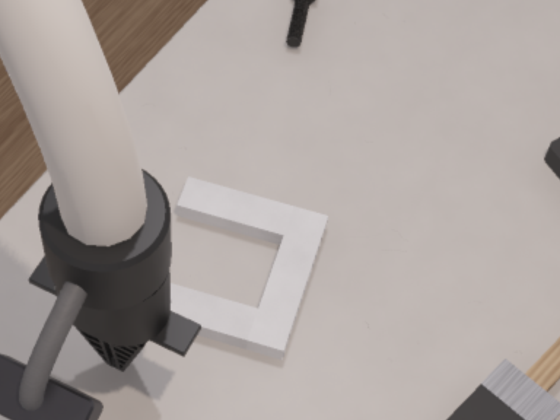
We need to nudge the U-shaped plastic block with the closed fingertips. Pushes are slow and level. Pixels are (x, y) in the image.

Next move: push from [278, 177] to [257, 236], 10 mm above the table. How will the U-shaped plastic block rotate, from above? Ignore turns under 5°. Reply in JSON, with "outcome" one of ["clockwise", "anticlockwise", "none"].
{"outcome": "none"}
